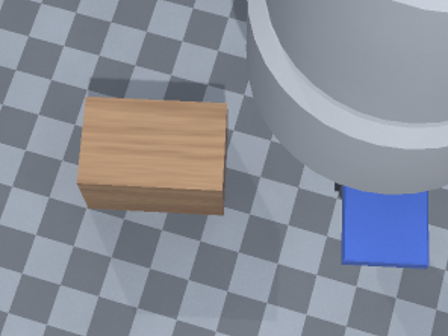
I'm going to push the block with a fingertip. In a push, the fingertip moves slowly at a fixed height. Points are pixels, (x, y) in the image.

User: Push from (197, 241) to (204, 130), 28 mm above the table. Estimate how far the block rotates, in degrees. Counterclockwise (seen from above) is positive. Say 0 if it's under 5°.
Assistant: 51
